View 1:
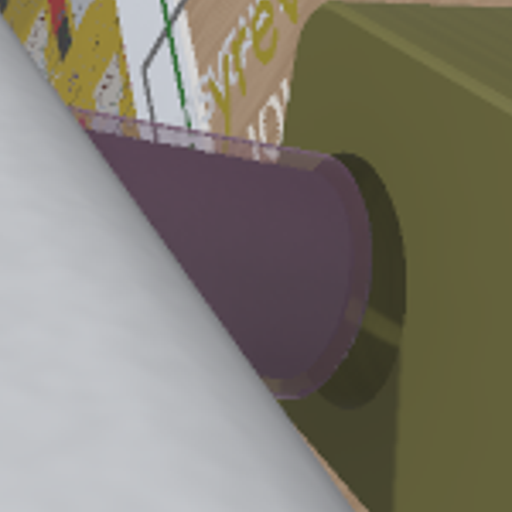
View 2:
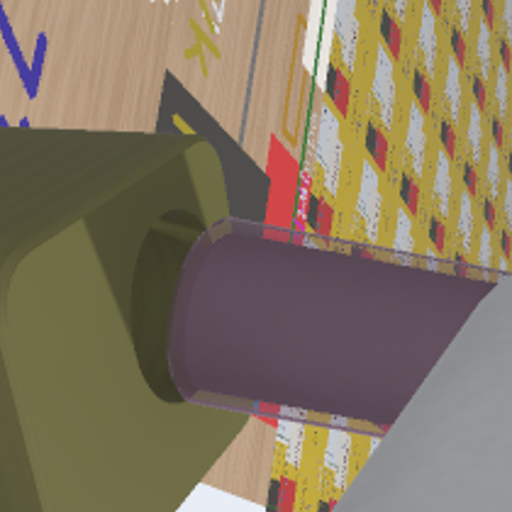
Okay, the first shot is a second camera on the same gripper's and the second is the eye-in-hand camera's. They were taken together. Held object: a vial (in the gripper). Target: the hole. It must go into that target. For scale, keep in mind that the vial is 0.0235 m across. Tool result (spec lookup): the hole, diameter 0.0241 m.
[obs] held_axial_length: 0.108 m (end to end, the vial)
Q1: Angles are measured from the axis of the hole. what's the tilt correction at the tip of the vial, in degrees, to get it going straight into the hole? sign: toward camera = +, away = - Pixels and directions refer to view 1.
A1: +5°
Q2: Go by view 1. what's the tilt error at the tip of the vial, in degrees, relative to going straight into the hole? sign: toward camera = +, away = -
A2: -5°
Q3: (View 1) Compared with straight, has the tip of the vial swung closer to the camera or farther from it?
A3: farther
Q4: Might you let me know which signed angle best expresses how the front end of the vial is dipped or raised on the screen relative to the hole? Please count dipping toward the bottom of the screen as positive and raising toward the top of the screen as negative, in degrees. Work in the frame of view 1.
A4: +8°
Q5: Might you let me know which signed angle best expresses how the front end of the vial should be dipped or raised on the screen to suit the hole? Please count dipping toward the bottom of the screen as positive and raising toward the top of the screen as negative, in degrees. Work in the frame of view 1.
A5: -8°
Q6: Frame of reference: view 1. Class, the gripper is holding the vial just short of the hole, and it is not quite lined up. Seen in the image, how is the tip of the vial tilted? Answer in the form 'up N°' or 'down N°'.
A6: down 8°
